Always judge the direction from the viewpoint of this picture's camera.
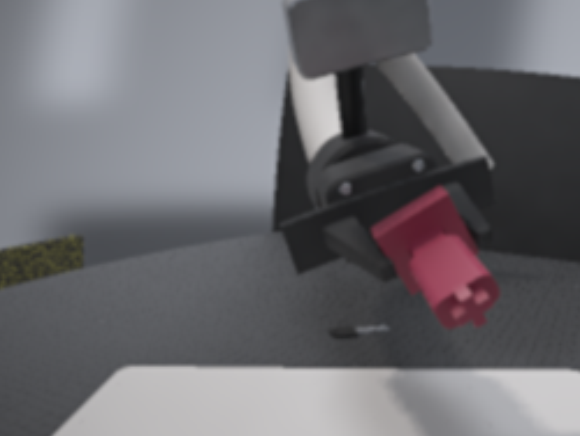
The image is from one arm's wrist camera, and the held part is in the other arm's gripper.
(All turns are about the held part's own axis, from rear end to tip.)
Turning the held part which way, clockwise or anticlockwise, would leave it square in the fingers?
Clockwise
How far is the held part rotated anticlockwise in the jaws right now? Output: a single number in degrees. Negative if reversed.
16
